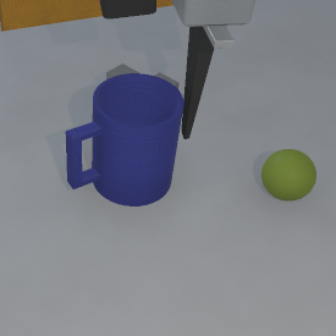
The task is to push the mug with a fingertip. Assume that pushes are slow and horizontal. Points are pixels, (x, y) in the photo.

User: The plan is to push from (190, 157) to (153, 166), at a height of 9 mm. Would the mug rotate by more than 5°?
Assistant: No.
